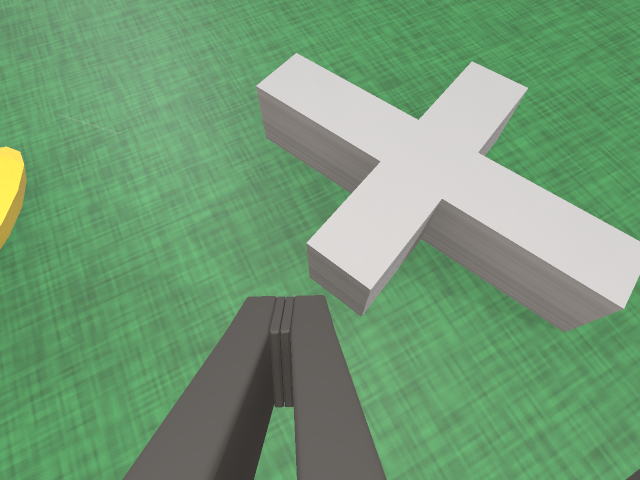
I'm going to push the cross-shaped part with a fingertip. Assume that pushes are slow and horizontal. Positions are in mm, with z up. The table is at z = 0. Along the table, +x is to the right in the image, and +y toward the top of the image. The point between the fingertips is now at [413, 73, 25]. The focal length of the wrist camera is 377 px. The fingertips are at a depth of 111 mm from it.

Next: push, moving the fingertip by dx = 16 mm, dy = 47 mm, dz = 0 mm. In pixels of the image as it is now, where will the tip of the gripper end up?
[338, 196]

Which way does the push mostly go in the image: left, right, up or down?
up

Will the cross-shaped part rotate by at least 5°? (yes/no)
yes
